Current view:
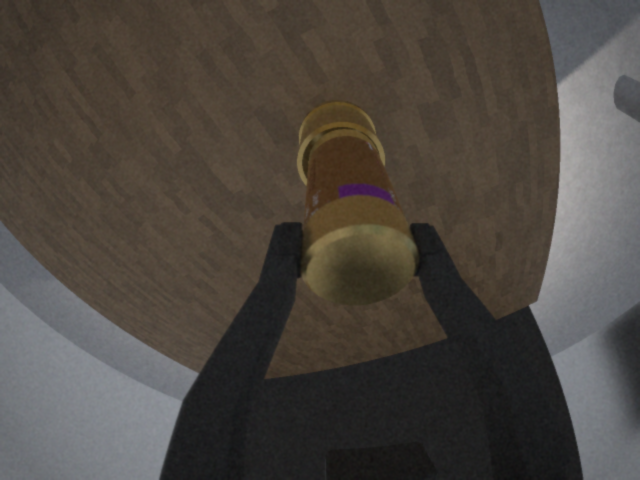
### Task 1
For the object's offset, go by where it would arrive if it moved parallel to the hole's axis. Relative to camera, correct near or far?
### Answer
Far
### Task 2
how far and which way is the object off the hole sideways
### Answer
2 mm right
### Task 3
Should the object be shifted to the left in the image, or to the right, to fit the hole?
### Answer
It should be shifted to the left.
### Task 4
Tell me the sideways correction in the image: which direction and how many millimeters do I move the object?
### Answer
Left, 2 mm
